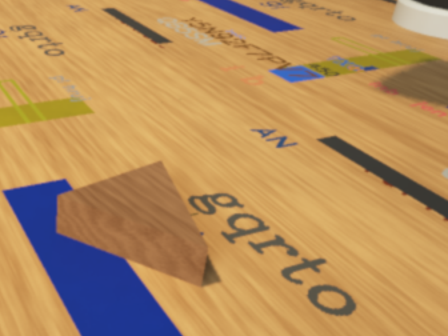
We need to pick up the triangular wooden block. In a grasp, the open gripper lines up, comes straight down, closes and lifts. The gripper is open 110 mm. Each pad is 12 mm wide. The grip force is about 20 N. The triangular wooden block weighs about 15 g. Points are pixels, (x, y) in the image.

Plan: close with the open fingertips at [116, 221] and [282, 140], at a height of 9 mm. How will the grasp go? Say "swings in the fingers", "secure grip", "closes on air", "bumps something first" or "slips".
bumps something first
